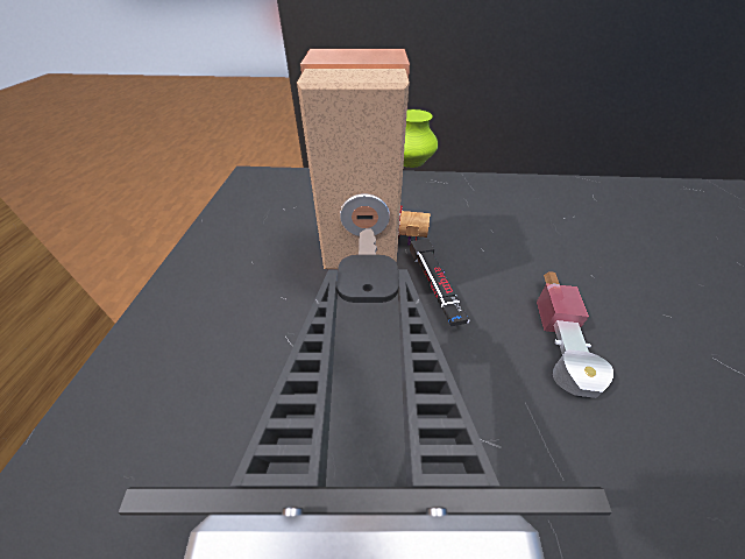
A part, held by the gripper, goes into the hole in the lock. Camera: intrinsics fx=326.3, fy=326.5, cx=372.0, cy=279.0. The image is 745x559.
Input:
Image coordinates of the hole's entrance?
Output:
(364, 217)
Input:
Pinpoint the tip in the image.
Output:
(368, 230)
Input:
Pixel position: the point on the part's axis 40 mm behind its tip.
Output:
(367, 294)
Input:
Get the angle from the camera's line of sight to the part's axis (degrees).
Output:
37°
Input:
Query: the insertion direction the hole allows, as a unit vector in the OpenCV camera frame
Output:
[0.00, -0.71, 0.71]
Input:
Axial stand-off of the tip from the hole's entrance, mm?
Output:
22 mm
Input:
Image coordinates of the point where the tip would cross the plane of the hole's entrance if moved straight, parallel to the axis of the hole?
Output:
(368, 205)
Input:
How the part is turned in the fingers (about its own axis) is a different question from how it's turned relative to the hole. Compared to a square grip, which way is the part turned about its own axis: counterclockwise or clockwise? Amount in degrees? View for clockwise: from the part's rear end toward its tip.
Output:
0°
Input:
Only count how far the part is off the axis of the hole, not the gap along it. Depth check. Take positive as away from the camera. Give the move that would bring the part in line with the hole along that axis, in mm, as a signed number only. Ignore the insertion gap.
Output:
+8
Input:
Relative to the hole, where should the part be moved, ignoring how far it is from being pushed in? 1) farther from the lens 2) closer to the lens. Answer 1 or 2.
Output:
1
